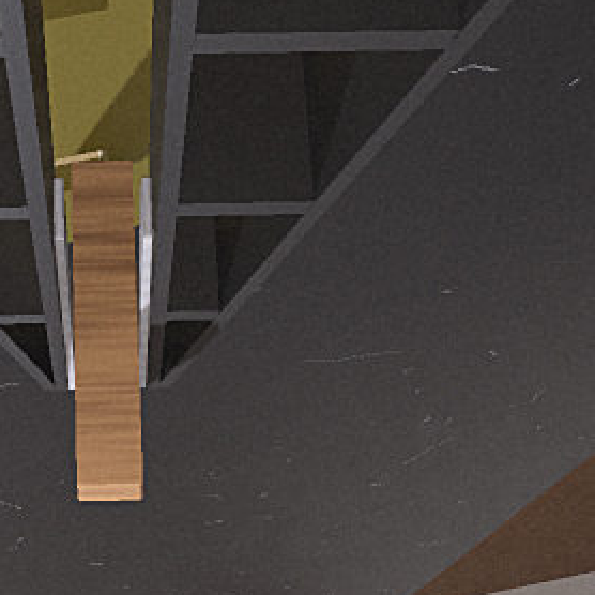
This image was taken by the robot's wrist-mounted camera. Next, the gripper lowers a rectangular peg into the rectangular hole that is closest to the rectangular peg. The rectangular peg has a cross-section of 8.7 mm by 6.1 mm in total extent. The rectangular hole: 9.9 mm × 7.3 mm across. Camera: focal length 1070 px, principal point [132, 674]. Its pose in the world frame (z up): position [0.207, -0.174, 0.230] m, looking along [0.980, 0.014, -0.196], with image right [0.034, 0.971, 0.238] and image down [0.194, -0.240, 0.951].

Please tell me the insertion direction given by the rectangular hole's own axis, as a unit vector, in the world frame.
[0.00, 0.00, -1.00]
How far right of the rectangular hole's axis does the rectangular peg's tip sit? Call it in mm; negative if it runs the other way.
3.7
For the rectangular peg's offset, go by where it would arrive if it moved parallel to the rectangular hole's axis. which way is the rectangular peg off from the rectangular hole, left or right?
right
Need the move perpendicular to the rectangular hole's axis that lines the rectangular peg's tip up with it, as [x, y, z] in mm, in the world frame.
[-0.1, -3.7, 0.0]
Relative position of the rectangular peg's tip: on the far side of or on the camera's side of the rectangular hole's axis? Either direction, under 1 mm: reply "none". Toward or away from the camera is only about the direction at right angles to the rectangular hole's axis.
none
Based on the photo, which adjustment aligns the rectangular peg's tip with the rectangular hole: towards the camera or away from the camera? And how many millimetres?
Towards, 0.5 mm
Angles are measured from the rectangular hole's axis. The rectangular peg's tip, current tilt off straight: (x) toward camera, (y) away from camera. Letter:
y
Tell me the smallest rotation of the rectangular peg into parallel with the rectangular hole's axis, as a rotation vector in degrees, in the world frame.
[-12, 2, 0]
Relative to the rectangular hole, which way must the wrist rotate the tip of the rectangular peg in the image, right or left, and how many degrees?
Left, 12 degrees
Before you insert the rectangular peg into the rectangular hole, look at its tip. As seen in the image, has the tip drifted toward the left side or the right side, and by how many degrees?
The right side, 12 degrees
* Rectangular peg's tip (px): [101, 173]
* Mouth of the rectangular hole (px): [75, 172]
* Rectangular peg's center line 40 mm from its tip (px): [108, 426]
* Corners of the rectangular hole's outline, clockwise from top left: [40, 162], [108, 149], [108, 182], [43, 195]
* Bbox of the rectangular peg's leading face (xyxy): [71, 158, 131, 188]
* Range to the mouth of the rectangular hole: 17.2 cm
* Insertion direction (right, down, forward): [-0.24, -0.95, 0.20]
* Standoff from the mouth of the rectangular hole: 1.1 mm
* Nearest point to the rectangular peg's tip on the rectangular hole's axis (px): [77, 179]
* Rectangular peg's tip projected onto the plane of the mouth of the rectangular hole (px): [100, 167]
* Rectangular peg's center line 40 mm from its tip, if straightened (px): [169, 423]
